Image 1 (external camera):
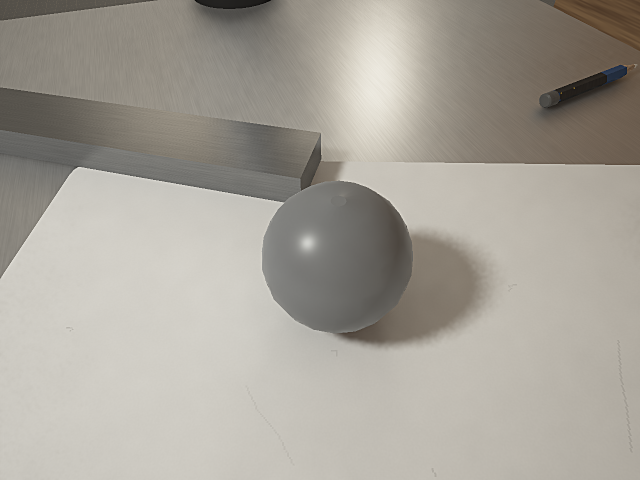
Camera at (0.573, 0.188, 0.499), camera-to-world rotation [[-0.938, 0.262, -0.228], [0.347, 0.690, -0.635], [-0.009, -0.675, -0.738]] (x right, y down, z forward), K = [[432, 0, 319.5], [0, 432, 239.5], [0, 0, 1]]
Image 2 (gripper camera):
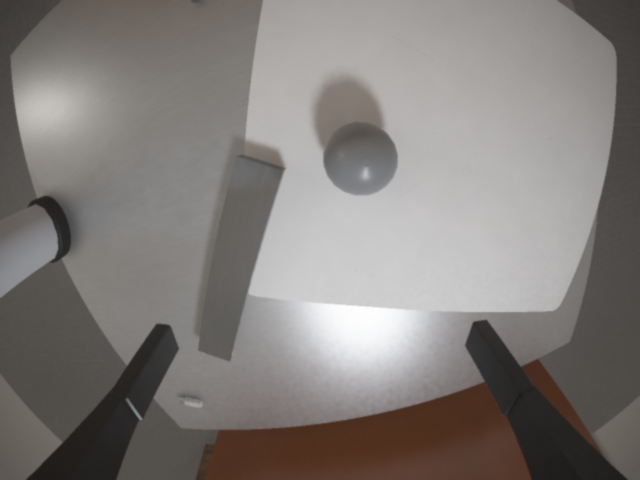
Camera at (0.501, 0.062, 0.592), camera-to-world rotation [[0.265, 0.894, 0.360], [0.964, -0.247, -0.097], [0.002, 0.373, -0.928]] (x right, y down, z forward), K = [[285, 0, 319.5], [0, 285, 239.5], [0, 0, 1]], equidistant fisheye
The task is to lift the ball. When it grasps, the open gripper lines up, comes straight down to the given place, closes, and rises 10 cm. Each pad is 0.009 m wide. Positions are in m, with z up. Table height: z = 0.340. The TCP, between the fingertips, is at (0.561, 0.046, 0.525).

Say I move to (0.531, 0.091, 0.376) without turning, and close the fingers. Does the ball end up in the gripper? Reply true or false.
true
